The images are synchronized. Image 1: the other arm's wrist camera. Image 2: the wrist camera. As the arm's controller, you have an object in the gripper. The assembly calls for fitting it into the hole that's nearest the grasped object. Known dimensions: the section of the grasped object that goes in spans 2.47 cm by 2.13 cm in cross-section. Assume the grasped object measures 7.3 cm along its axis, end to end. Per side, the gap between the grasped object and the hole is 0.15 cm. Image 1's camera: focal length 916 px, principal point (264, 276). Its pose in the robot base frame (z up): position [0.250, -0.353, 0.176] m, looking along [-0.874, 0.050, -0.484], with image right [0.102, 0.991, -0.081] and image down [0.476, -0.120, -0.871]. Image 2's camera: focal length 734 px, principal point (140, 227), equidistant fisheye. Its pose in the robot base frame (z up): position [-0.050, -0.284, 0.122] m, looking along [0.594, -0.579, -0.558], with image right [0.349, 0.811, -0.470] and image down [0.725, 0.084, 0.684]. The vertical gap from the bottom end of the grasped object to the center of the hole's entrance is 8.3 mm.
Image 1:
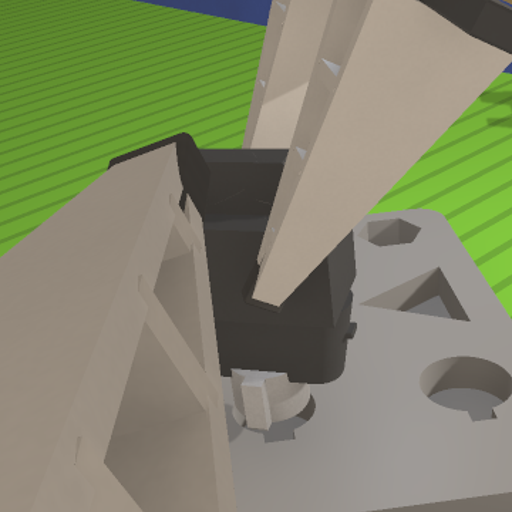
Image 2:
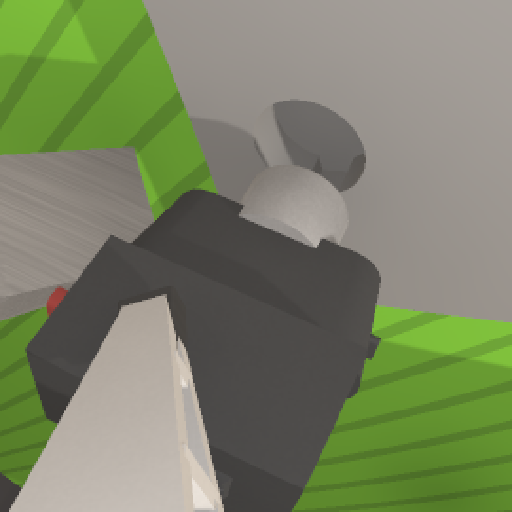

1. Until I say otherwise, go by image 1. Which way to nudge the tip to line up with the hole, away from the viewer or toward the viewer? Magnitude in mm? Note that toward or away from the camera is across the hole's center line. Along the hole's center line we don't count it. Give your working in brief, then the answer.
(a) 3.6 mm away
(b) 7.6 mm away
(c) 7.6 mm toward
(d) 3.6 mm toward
Image 1: tip at (272, 399), hole at (273, 407)
Image 2: tip at (300, 203), hole at (308, 149)
Let g be the gap along the axis, d the offset away from image 1's camera, and s the offset to the right in image 1
s ≈ -0.1 mm
In image 1 it looks 2.1 mm out along the axis: 0.8 g + 0.6 d = 2.1
In image 2 it looks 10.5 mm out along the axis: 0.69 g - 0.62 d - 0.37 s = 10.5
Solving: g = 8.3 mm, d = -7.6 mm
Answer: b
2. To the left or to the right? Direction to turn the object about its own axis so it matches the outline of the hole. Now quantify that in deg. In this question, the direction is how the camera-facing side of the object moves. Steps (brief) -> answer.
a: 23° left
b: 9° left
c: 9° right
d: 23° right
Across its tip, its midline runs from (238, 396) to (307, 402)
Matched to the hole, that would run from (237, 405) to (308, 394)
So it's rolled about 23° to the left
Answer: d
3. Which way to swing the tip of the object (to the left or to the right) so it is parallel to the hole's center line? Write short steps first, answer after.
Tip at (272, 399)
50 mm back along its center line: (250, 240)
If it were straight, that would be at (257, 239)
The difference has a component of 6.7 px to the left
At about 3.97 px/mm, that's 6.7 / 3.97 = 1.7 mm
Its back end leans asin(1.7 / 50) = 2° that way, so its tip points to the right
Answer: left
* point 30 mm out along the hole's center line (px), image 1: (265, 319)
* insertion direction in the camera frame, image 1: [0.08, 0.87, 0.48]
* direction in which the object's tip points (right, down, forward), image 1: [0.11, 0.87, 0.48]
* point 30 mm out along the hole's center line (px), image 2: (253, 253)
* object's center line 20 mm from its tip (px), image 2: (260, 275)
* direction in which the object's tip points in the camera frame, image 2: [0.50, -0.68, 0.54]
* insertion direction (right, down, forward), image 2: [0.47, -0.68, 0.56]
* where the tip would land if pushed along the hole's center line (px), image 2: (313, 177)
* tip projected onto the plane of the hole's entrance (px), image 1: (274, 423)
